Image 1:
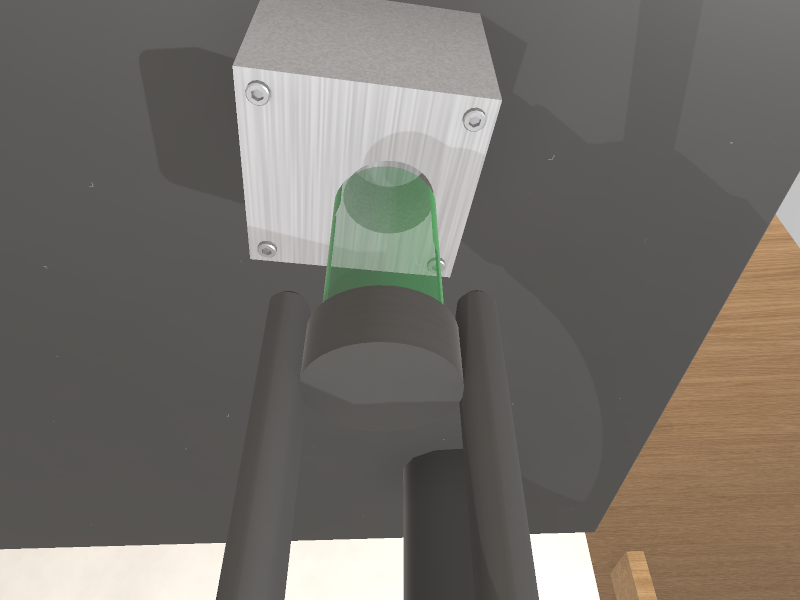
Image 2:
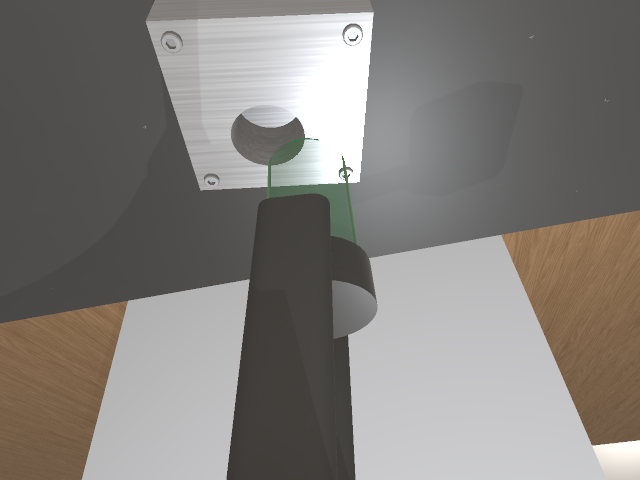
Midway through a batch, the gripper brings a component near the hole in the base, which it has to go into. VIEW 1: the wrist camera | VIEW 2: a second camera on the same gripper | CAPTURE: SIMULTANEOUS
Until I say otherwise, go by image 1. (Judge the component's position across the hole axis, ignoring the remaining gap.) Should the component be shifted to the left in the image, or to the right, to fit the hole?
It should be shifted to the right.
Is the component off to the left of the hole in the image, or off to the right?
It's off to the left.
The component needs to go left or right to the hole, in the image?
Right
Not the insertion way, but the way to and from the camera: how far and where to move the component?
12.7 mm farther from the camera
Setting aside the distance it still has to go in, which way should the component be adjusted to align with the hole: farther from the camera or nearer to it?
Farther
